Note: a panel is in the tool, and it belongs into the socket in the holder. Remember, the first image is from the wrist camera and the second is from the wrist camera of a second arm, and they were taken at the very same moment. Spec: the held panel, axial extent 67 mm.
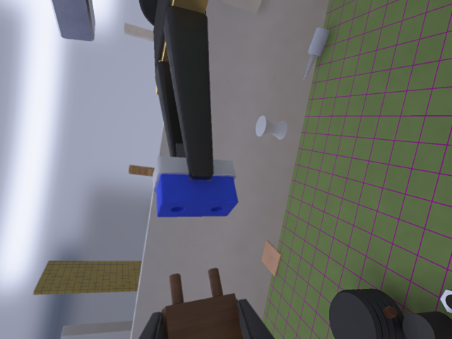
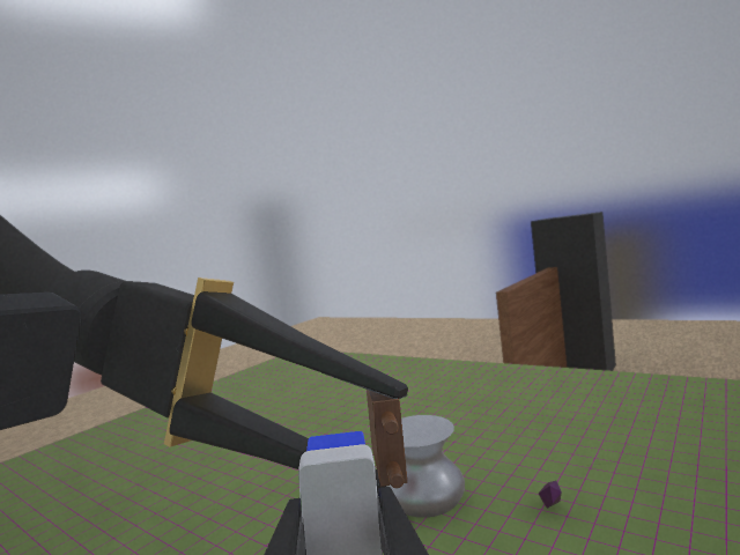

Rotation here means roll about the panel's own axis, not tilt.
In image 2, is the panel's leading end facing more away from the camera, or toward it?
toward

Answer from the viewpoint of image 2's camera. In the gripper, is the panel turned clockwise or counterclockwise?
counterclockwise

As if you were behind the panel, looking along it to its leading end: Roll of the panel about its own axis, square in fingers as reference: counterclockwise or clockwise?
clockwise
